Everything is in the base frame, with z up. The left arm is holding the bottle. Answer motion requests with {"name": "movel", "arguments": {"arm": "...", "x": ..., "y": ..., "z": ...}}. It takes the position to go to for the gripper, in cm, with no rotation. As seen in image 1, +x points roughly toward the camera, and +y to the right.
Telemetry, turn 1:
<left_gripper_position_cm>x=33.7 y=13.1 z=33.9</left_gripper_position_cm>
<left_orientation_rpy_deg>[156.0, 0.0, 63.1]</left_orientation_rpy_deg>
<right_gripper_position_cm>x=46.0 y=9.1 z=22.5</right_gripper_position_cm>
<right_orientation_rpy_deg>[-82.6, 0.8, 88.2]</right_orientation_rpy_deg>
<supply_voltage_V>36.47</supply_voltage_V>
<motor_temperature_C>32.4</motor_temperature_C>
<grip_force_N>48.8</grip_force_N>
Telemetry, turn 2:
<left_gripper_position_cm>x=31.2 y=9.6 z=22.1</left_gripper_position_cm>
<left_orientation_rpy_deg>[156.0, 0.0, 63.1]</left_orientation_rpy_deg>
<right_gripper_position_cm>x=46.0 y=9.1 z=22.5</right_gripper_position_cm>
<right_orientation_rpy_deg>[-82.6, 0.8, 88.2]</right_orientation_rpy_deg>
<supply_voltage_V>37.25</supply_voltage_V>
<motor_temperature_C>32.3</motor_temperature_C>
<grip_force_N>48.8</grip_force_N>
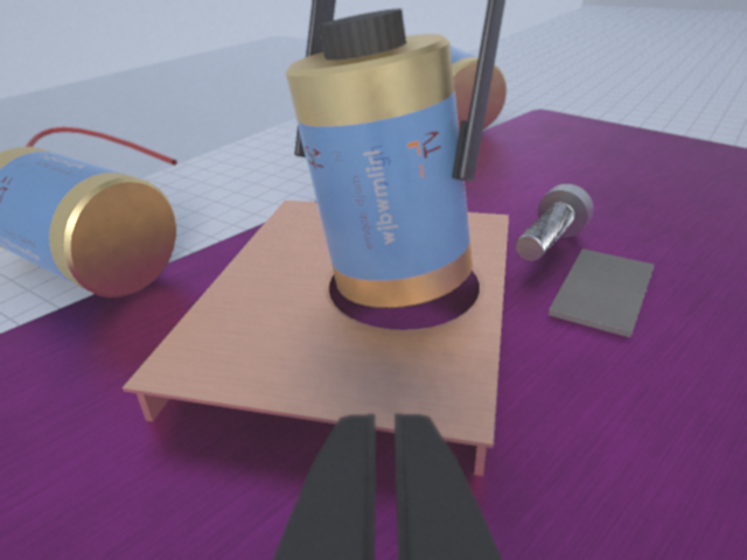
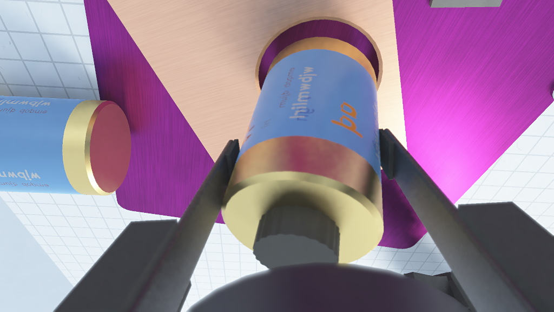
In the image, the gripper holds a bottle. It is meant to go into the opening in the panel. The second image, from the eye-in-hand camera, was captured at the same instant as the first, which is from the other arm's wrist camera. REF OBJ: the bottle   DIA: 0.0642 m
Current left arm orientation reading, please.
[156.0, 0.0, 63.1]
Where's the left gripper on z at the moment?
22.1
